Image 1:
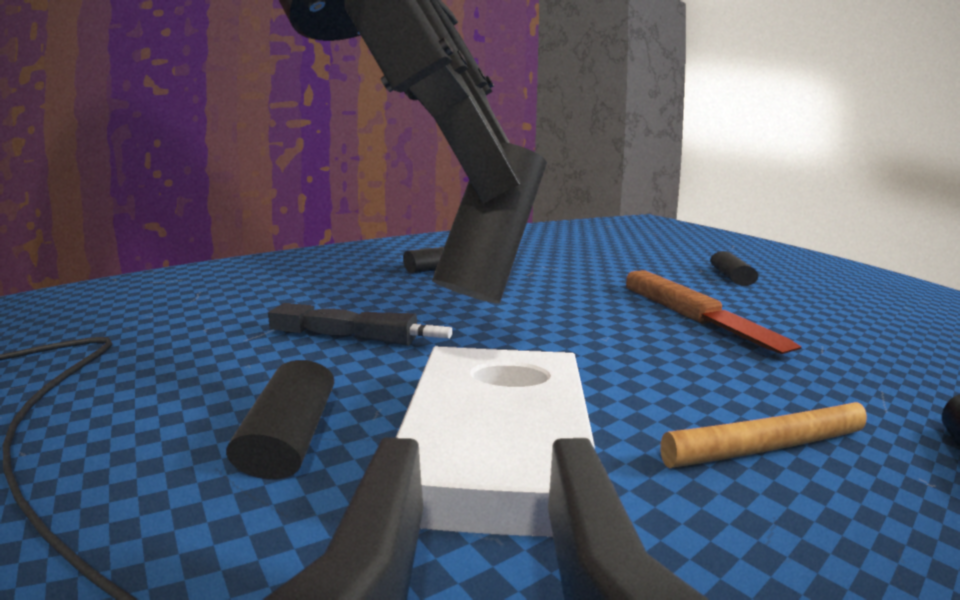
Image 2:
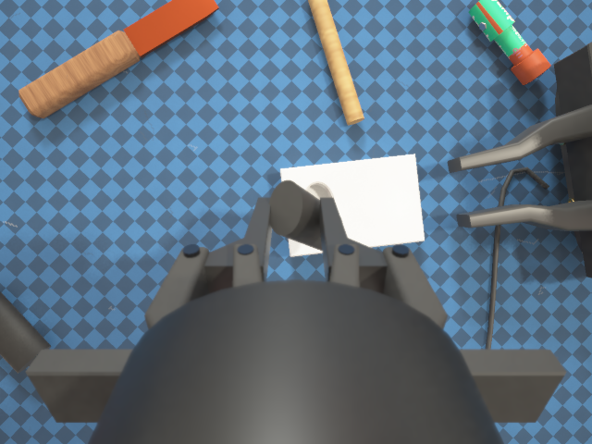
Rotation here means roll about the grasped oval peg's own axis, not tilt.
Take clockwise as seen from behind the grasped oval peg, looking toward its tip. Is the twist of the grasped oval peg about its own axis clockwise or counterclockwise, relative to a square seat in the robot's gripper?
clockwise
